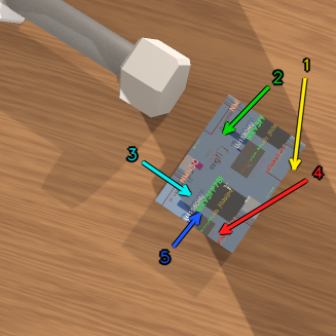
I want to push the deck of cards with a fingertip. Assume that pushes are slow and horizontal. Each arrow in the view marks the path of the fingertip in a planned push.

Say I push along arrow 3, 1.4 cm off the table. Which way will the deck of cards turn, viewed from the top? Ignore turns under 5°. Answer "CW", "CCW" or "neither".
CCW

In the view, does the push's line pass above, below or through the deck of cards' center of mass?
Below it

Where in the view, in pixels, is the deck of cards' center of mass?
[230, 175]

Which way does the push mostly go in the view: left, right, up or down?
right

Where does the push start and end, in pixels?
From [143, 162] to [189, 194]
